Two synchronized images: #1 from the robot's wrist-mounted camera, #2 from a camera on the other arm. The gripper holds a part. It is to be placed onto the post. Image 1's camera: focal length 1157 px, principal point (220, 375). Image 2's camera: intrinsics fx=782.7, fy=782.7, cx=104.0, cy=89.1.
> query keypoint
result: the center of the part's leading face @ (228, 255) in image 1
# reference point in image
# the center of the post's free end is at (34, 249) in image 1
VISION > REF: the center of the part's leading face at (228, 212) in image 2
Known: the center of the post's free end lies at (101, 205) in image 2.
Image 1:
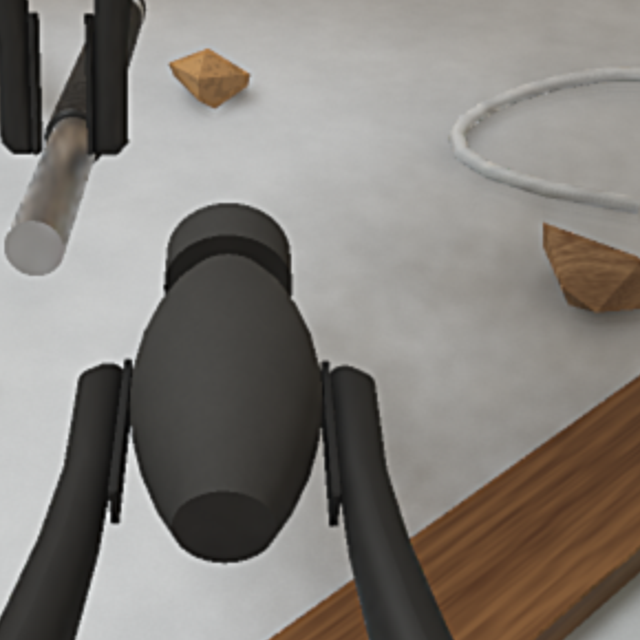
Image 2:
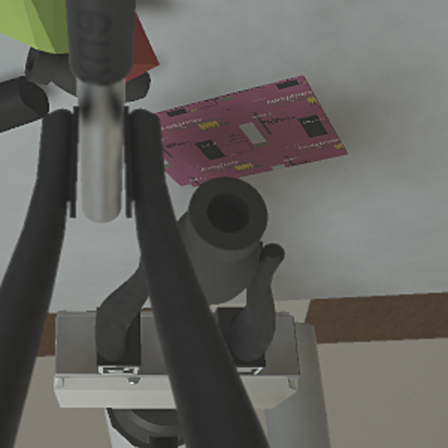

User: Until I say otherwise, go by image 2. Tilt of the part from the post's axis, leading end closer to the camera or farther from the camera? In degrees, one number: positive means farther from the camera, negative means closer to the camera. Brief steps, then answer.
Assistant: Leading end at (228, 212)
50 mm back along its center line: (204, 273)
If it were straight, that would be at (206, 302)
The difference has a component of 27.1 px farther from the camera
At about 3.25 px/mm, that's 27.1 / 3.25 = 8.3 mm
Its back end leans asin(8.3 / 50) = 10° that way, so its leading end points closer to the camera
=> -10

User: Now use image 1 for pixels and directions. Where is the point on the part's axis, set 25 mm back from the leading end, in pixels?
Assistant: (226, 360)

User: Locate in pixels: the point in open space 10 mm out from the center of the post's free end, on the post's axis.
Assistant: (23, 277)

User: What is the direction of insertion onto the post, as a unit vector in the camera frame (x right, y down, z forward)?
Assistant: [0.01, -0.50, 0.86]

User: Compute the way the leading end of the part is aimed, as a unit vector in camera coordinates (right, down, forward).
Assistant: [0.01, -0.64, 0.77]

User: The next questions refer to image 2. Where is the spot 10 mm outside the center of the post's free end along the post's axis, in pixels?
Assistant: (101, 227)

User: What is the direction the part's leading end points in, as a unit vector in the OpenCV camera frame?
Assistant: [0.00, -0.49, -0.87]

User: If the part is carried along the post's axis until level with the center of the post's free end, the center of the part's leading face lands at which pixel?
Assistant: (229, 207)

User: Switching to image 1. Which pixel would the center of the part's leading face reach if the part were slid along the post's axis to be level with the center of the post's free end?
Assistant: (228, 248)

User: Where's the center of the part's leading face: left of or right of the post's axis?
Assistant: right
